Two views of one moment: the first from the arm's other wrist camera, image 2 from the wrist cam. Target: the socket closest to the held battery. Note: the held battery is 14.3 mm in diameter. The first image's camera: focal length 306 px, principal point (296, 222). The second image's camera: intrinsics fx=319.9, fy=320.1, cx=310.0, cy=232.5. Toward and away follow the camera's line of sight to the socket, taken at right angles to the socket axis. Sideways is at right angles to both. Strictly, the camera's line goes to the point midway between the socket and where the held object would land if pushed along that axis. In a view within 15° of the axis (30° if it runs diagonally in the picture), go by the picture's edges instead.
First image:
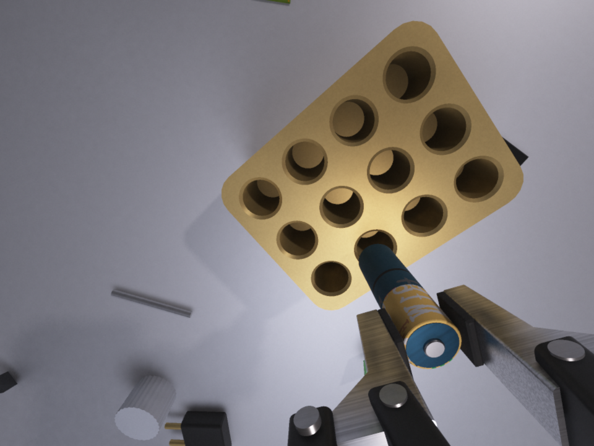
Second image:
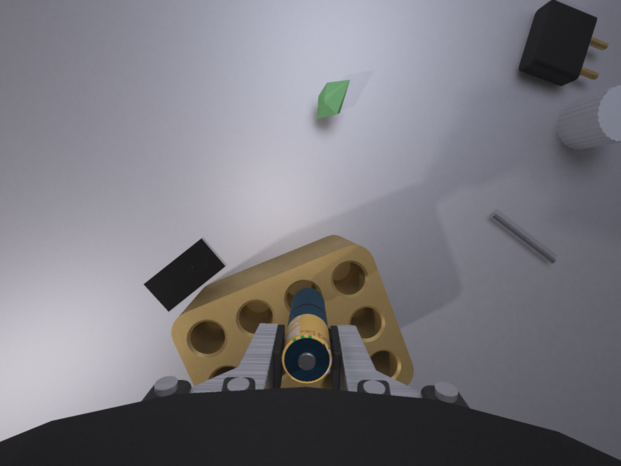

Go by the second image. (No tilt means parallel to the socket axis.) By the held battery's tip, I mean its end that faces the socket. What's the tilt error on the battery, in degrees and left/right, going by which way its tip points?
6° right
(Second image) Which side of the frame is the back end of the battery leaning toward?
Left
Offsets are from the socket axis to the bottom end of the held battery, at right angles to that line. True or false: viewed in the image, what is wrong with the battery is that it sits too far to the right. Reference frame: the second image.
True
